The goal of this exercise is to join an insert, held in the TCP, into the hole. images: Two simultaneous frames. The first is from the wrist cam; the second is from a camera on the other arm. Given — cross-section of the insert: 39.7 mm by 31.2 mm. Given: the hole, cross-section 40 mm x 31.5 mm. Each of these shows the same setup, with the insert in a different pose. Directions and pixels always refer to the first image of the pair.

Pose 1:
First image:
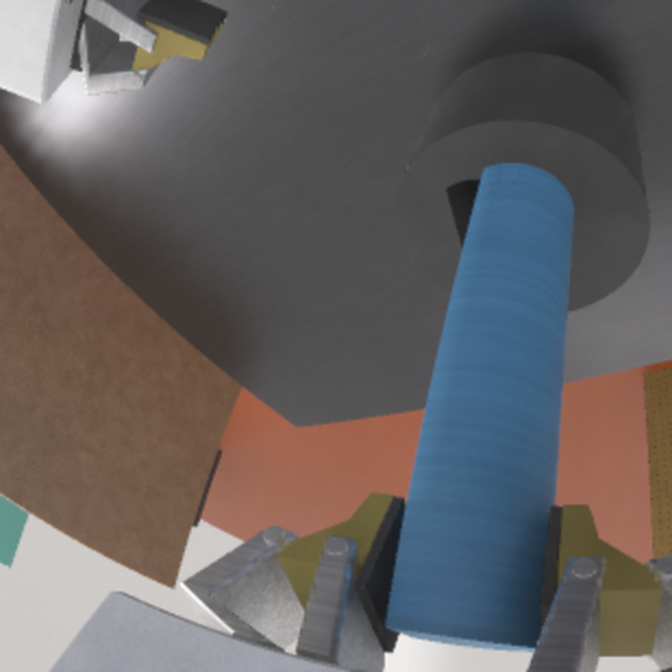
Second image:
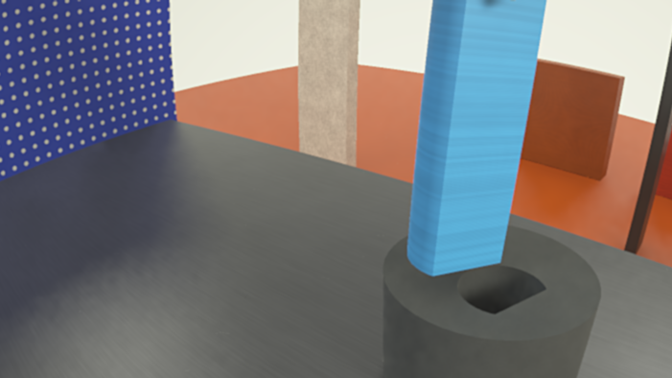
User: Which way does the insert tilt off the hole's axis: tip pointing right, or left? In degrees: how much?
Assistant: Right, 0.8°
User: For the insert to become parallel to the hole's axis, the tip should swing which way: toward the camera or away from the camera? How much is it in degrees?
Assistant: Away, 2.0°
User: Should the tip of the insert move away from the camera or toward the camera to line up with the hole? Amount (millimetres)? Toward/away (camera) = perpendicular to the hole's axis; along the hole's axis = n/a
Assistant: Away, 19.8 mm

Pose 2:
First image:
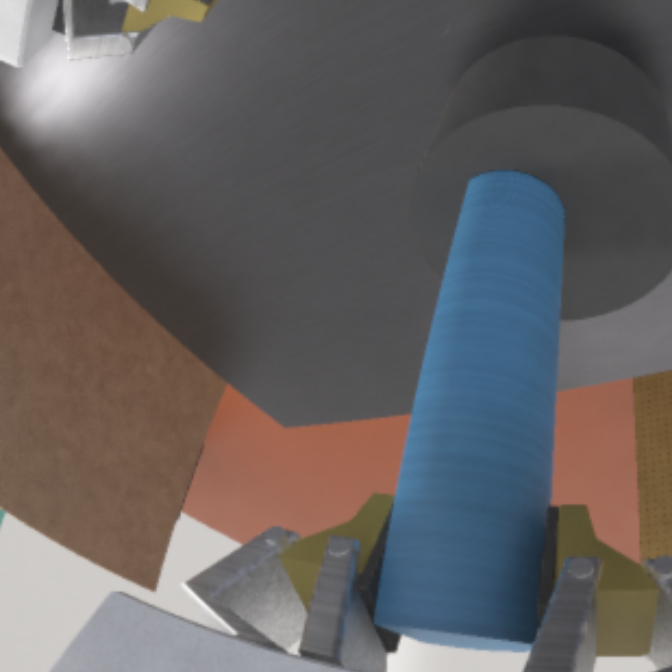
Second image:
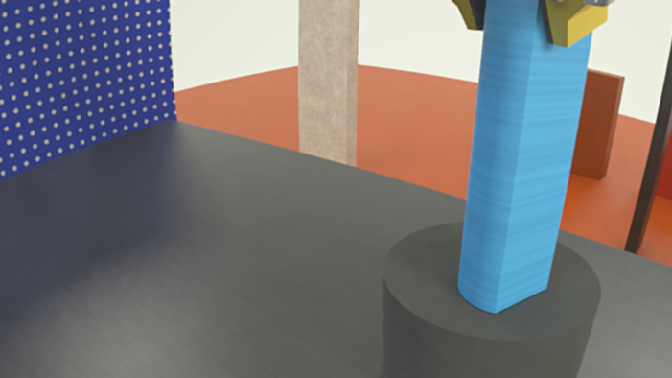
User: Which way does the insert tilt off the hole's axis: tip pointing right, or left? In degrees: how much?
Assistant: 0.0°
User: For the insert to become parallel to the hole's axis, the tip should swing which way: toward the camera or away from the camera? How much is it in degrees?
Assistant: 0.0°
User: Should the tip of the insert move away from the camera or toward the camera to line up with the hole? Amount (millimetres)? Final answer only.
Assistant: 0.0 mm

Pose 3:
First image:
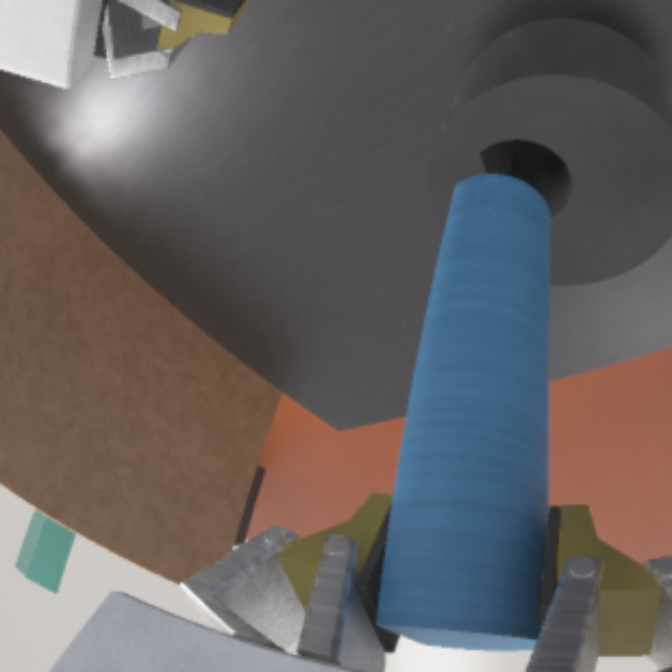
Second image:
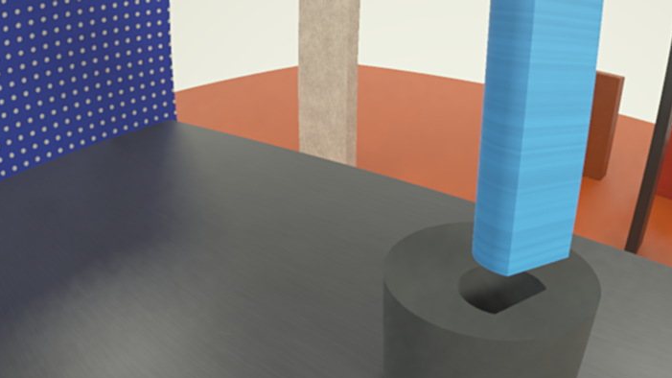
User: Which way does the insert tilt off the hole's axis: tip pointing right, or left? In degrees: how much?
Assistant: Left, 2.3°
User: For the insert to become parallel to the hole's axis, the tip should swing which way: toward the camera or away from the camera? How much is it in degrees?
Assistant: Toward, 1.1°
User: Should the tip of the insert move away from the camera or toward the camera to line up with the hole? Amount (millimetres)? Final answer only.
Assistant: Toward, 2.0 mm
